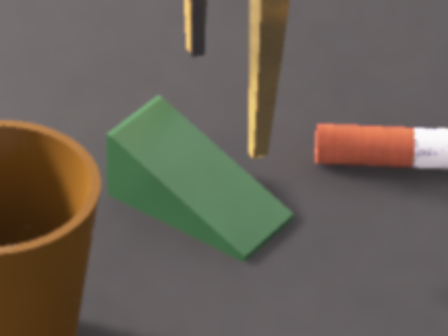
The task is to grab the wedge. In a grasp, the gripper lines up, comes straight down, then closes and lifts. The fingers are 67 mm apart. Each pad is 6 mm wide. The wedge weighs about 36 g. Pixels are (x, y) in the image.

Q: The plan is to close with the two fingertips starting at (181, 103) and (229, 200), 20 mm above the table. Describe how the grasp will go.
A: It slips out of the fingers as they lift.
